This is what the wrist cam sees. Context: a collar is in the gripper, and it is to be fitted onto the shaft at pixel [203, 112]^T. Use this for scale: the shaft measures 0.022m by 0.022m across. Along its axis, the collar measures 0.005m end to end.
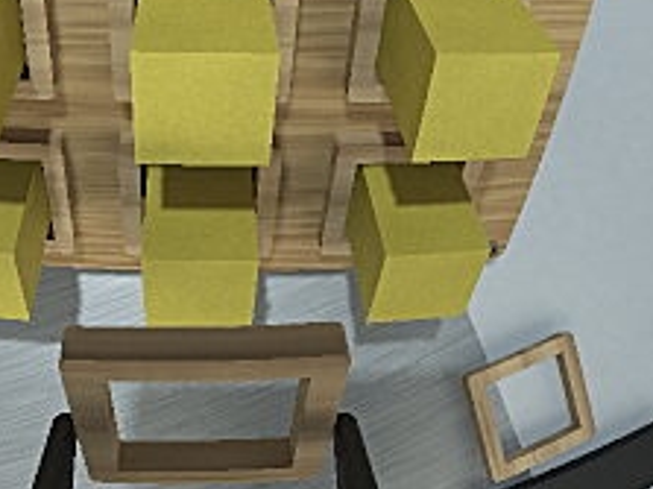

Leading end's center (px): (204, 398)
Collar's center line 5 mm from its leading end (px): (205, 428)
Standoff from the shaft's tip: 38 mm
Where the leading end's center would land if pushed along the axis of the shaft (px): (202, 209)
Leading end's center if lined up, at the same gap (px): (206, 309)
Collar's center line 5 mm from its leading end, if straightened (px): (204, 429)
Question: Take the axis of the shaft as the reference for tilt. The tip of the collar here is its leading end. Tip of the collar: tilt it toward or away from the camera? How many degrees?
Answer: Toward, 2°
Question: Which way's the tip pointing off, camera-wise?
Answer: Away from the camera.
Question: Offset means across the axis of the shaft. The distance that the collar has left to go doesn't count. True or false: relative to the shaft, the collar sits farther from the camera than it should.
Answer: True
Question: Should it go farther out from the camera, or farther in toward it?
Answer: Farther in toward the camera, 21 mm.
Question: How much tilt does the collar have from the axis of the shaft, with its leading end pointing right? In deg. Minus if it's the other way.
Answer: -1
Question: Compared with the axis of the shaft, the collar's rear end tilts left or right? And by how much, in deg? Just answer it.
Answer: Right, 1 deg
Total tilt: 2 deg
